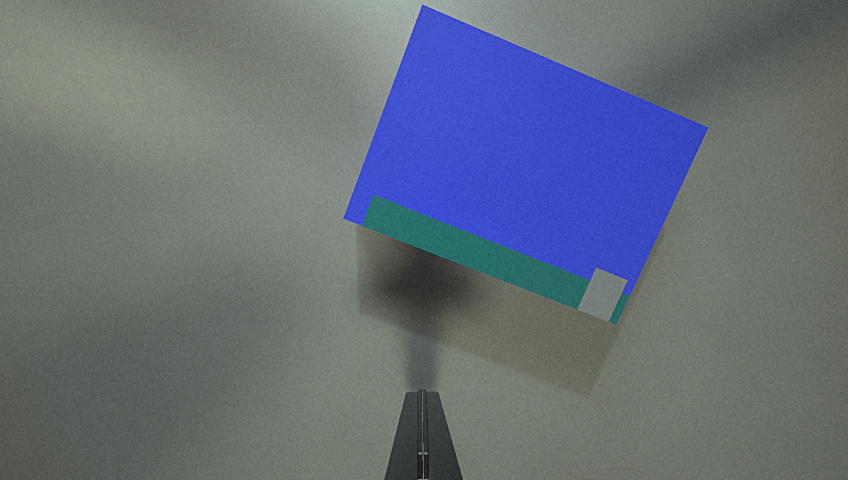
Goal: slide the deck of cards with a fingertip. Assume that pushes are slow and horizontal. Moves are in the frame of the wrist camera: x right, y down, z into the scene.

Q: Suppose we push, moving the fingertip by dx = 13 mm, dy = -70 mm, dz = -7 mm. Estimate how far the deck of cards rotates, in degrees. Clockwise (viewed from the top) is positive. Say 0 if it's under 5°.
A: 19

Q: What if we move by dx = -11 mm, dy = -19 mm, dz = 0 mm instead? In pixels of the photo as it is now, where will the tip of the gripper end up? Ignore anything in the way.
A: (388, 339)
